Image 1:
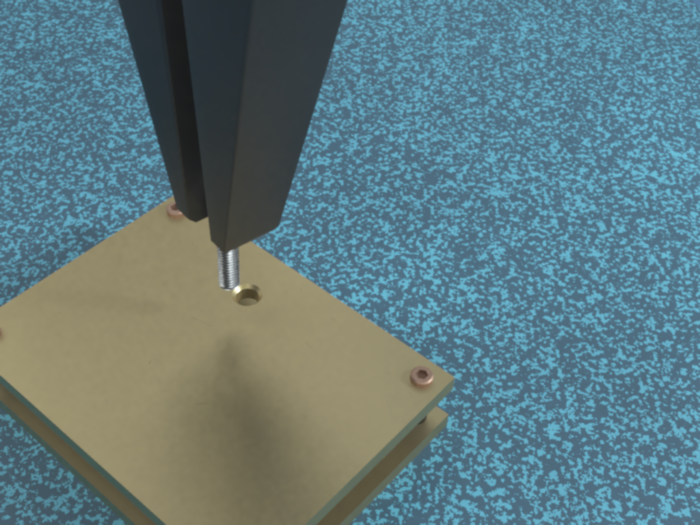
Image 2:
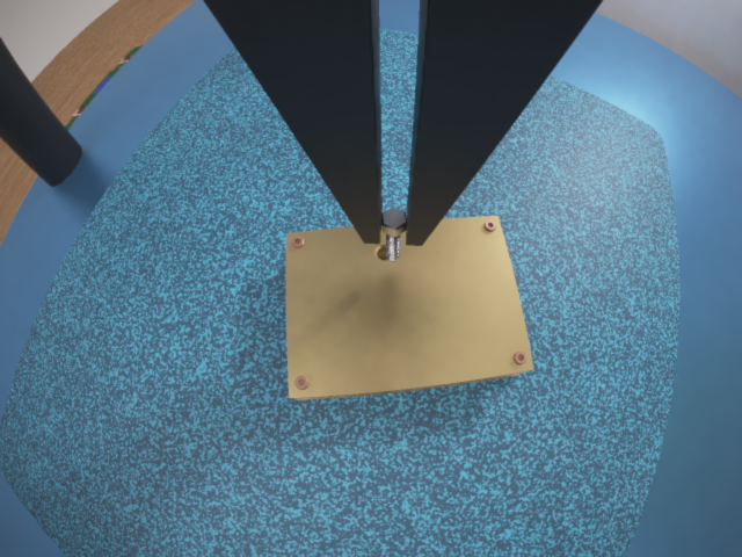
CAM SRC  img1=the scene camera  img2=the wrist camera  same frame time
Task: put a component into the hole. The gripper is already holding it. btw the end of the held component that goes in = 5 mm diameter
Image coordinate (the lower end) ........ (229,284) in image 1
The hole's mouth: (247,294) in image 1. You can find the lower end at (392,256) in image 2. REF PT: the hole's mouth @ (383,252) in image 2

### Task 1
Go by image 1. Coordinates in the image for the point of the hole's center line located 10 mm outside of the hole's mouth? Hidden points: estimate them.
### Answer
(245,266)
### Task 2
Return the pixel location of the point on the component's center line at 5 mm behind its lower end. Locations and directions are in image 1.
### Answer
(228,268)
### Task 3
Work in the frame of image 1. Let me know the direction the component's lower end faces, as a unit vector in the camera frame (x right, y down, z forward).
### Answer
[-0.05, 0.73, 0.68]
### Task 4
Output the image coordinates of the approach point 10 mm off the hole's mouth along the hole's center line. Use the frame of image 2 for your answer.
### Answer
(384,241)
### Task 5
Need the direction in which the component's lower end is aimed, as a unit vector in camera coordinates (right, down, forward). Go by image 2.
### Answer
[0.04, 0.40, 0.92]
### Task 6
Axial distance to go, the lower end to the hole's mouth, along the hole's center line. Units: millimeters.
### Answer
11 mm
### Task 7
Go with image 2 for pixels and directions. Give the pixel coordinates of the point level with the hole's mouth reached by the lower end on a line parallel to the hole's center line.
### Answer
(391,268)
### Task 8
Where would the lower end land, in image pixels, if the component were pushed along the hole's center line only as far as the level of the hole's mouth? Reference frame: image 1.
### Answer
(232,316)
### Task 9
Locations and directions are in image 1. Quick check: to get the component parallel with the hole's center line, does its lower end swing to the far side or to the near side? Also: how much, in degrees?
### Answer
Far side, 2 degrees
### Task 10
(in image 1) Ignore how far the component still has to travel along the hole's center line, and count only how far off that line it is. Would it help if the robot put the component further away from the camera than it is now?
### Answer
Yes
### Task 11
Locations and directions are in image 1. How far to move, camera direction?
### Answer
7 mm away from the camera.
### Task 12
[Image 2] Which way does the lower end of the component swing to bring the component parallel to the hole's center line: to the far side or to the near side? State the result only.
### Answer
Far side
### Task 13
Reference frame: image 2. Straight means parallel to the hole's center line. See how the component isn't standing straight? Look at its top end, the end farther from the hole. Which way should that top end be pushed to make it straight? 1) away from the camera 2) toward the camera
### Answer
2
